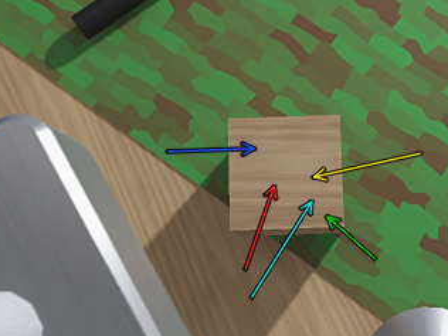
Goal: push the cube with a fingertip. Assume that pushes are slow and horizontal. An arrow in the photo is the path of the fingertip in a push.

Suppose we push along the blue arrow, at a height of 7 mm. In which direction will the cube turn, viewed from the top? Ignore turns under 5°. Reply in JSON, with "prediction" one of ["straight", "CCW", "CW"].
{"prediction": "CW"}
